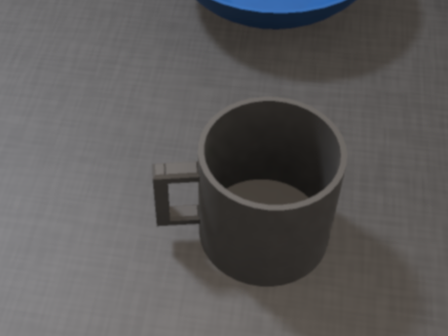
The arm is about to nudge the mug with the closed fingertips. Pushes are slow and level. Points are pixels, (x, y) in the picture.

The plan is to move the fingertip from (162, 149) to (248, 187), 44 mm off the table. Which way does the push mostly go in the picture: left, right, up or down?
right

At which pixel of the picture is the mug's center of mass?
(257, 200)

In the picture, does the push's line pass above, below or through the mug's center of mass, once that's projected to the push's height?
Through it

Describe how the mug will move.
It slides along with almost no turn.
